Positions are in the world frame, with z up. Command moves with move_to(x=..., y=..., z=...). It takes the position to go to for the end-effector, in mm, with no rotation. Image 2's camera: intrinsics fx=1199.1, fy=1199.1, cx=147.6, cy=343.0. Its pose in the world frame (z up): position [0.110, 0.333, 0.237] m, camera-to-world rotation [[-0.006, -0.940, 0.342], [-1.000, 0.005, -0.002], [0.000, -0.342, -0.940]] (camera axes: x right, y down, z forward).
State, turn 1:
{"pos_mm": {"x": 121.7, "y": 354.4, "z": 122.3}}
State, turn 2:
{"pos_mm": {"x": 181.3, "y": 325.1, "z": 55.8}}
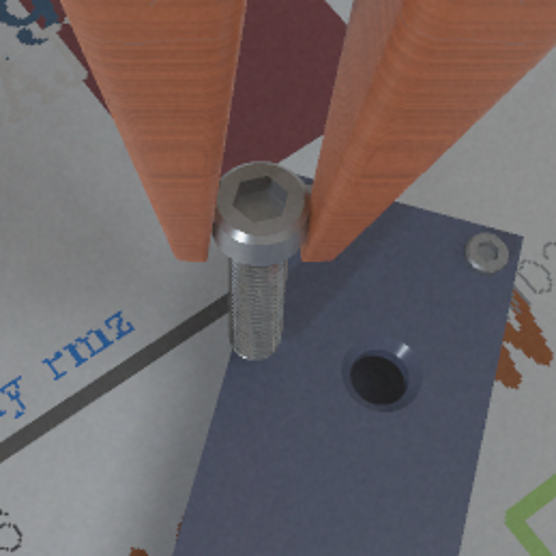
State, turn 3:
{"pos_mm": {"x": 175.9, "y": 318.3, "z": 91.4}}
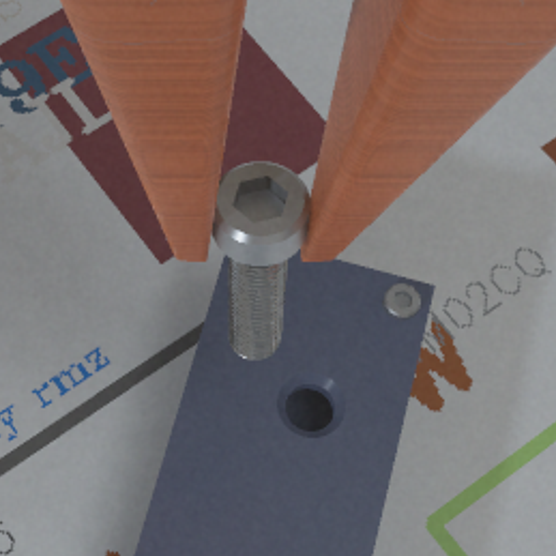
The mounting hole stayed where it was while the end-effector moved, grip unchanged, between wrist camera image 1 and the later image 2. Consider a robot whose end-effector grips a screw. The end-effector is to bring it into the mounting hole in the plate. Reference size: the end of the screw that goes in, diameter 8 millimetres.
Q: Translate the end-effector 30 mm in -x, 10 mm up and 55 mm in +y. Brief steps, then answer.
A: Now at {"x": 175.9, "y": 318.3, "z": 91.4}
Move by {"x": -30.0, "y": 55.0, "z": 10.0}
x: 175.9 - 30.0 = 145.9
y: 318.3 + 55.0 = 373.3
z: 91.4 + 10.0 = 101.4
=> move_to(x=145.9, y=373.3, z=101.4)
